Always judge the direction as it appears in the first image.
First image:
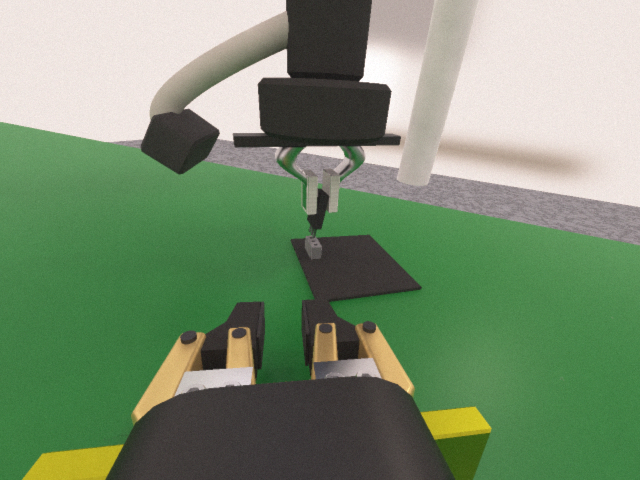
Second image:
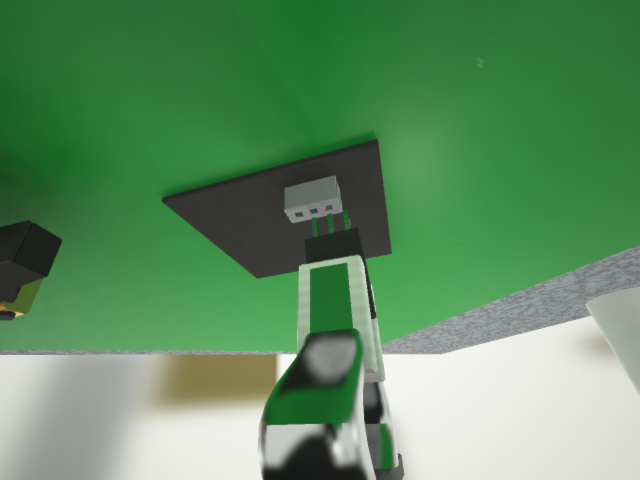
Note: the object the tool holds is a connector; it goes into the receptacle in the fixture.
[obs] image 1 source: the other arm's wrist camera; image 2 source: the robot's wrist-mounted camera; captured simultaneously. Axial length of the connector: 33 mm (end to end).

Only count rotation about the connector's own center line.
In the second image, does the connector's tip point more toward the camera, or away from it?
Away
